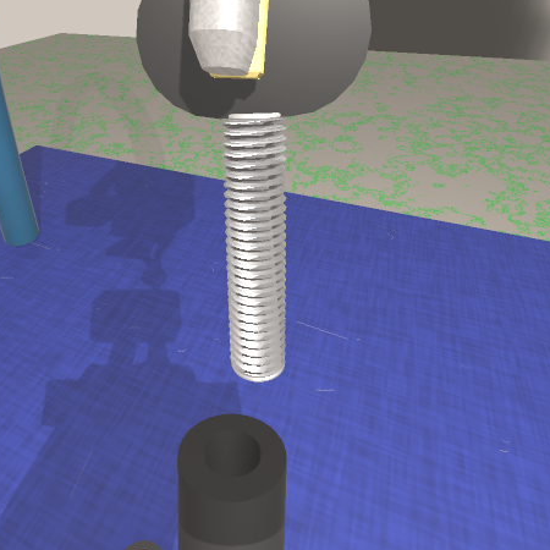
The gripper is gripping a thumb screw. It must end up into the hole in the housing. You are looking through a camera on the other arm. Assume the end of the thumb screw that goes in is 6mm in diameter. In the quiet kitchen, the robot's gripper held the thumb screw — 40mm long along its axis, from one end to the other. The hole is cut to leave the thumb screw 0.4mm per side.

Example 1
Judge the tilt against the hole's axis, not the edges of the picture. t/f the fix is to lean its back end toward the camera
false
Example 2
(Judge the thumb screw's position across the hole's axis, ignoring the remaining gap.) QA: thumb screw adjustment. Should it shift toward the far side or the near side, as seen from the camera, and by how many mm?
Far side, 0.9 mm
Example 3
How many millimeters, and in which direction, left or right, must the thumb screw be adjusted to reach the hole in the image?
2.7 mm, left
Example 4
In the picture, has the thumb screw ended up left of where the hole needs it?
No
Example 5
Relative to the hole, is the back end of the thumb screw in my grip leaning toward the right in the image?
No
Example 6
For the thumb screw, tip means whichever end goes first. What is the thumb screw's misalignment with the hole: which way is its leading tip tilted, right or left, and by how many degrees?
Right, 2 degrees
